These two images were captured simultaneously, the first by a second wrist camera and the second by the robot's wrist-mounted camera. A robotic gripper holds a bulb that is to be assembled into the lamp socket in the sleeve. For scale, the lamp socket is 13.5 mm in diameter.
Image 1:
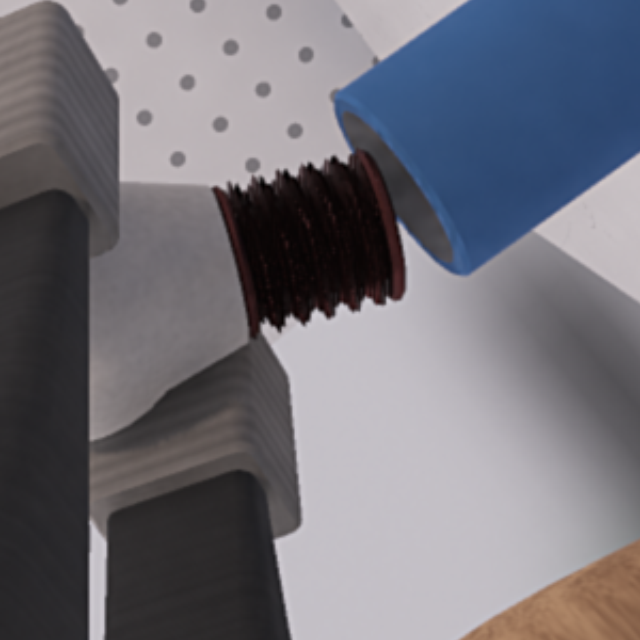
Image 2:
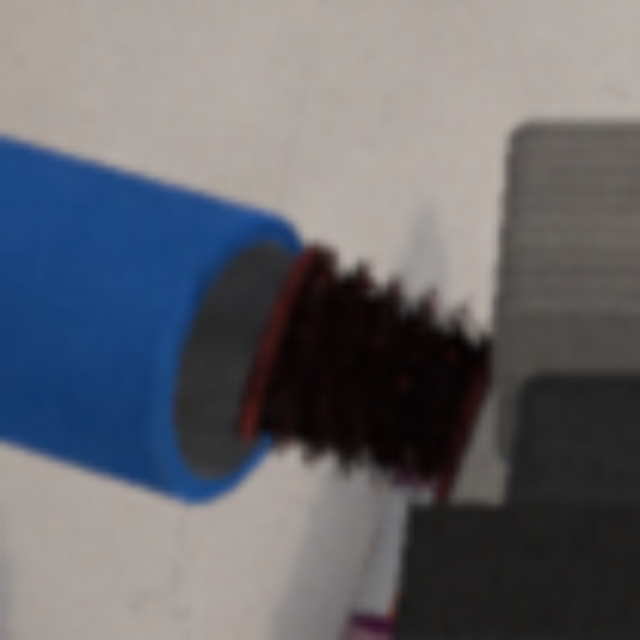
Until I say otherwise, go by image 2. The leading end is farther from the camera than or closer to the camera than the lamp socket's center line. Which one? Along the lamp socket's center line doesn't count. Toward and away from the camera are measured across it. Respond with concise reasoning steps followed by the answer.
Image 2: leading end at (272,339), lamp socket at (241,361)
Image 1: leading end at (384,224), lamp socket at (397,187)
Let g be the gap along the axis, d the offset away from image 2's camera, and s the offset downward in image 2
s ≈ -1.6 mm
In image 2 it looks 1.2 mm out along the axis: 0.89 g + 0.46 d = 1.2
In image 1 it looks 1.7 mm across the axis (down is positive): -0.99 d - 0.16 s = 1.7
Solving: g = 2.1 mm, d = -1.5 mm
Final answer: closer
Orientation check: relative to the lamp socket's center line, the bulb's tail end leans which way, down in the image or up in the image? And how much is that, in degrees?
down, 4 deg
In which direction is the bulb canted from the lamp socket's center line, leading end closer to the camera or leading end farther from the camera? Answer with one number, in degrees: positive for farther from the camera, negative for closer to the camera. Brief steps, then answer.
If it were straight, the bulb would be seen about 63° from end-on
It's seen about 84° from end-on
Its tail end leans 84 - 63 = 21° farther from the camera, so its leading end points closer to the camera
Final answer: -21
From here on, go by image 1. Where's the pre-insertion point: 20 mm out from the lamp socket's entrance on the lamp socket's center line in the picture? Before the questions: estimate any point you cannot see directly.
(174,345)
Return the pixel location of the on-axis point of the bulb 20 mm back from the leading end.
(121,290)
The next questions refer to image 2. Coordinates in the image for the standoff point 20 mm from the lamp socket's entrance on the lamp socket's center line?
(573,463)
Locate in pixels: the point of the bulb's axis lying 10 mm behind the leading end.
(448,405)
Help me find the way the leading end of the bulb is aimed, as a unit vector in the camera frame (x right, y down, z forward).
[-0.93, -0.35, -0.07]
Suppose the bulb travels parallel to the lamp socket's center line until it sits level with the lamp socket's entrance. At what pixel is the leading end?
(238,329)
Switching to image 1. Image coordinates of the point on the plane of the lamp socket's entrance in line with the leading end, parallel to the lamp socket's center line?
(407,207)
